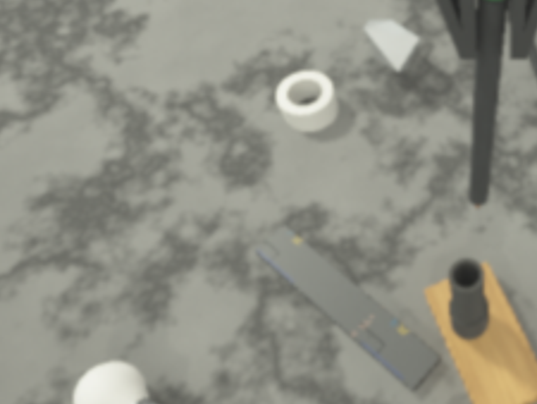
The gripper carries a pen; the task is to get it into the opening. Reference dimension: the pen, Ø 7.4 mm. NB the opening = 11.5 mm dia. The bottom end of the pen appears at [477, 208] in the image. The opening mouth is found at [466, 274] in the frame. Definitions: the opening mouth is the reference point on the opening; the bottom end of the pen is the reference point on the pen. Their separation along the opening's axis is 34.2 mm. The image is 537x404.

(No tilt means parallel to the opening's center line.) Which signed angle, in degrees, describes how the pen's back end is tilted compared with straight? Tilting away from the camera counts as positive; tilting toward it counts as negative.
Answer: -2°

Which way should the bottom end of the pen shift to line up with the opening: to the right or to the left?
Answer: left

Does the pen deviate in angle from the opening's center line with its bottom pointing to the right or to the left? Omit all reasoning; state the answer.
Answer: left

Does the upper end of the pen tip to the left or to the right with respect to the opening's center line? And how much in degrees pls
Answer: right, 2°

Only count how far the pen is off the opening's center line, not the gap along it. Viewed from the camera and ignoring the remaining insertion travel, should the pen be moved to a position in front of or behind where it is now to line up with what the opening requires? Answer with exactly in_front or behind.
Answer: in_front

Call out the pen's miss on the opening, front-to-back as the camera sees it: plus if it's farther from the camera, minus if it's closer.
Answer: +12.9 mm
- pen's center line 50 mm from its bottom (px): [482, 138]
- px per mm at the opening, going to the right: 2.4
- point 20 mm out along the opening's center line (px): [465, 255]
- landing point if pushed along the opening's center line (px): [478, 246]
